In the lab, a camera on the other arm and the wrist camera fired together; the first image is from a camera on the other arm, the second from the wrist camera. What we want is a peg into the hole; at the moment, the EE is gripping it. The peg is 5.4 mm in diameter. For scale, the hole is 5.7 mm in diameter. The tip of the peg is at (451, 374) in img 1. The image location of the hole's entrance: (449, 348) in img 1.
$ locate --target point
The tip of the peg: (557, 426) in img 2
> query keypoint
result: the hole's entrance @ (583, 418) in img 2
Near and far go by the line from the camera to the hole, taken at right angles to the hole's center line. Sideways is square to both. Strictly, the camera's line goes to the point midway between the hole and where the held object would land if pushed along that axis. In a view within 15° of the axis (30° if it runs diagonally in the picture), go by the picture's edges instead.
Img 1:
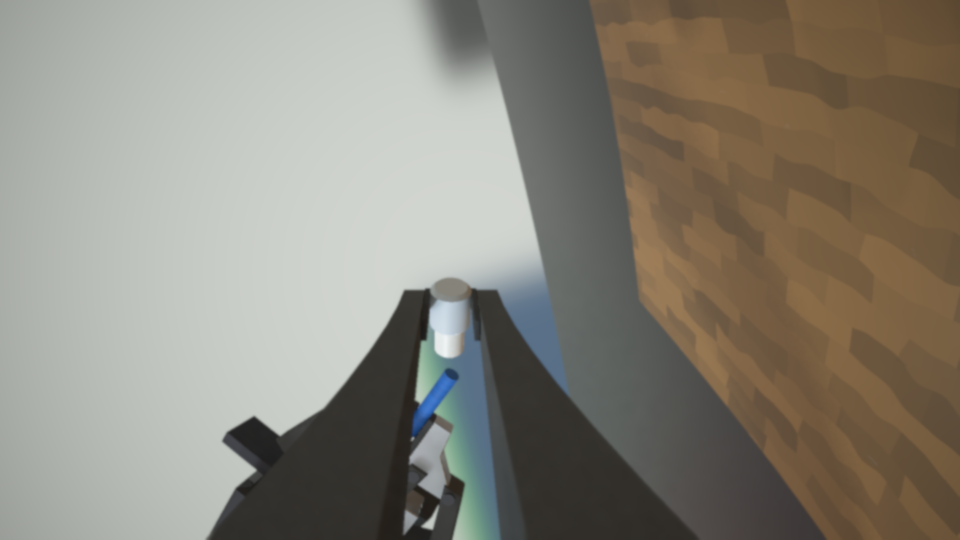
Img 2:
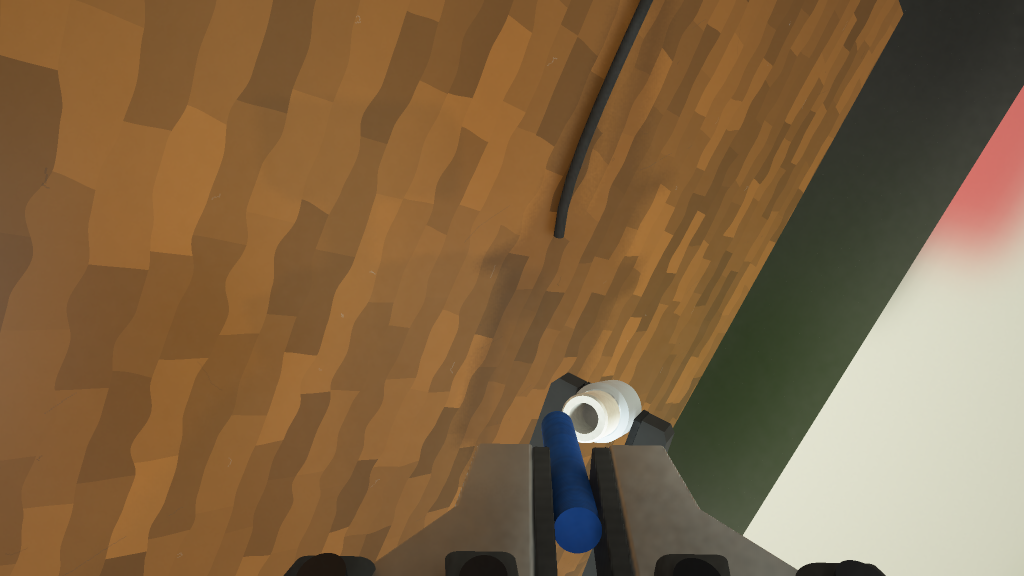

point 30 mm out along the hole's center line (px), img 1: (447, 411)
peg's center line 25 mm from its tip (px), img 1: (418, 419)
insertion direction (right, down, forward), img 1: [0.04, -0.84, -0.54]
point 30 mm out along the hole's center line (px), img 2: (517, 442)
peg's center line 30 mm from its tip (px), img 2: (575, 517)
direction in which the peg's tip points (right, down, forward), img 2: [0.01, -0.11, 0.99]
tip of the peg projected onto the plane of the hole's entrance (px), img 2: (576, 419)
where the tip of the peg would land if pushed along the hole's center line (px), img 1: (452, 350)
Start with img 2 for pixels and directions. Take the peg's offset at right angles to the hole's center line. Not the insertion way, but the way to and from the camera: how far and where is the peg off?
1.4 mm too far from the camera
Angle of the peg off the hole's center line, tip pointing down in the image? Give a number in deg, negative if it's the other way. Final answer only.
-20
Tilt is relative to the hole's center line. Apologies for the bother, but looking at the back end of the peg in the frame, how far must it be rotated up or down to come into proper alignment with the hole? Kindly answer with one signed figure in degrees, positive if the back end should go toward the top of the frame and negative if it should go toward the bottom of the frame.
+20°
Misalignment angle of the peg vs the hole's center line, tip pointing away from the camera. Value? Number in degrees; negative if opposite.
18
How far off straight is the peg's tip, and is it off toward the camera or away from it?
18°, away from the camera
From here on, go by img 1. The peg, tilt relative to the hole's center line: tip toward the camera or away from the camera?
away
